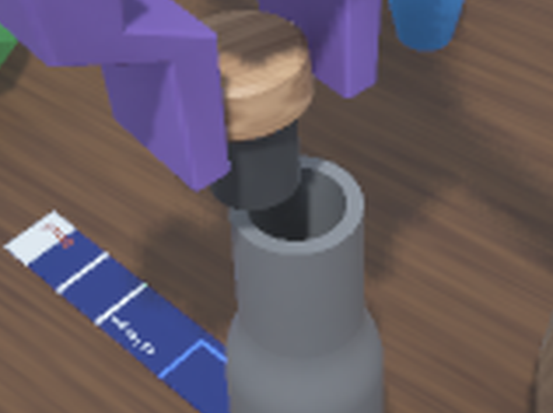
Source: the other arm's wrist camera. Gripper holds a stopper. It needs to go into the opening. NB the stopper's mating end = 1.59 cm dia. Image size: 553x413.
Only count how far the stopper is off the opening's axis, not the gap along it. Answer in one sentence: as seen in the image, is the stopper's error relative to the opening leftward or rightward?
Its error is leftward.

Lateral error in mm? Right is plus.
-6.2 mm

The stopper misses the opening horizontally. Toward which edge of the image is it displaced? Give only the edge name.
left

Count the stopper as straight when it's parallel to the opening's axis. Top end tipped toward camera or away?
away

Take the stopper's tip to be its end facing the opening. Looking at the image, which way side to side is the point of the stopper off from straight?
Right

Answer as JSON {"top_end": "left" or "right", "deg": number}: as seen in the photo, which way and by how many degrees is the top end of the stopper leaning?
{"top_end": "left", "deg": 4.4}

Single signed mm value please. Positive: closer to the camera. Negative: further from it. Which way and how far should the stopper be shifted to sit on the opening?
-3.3
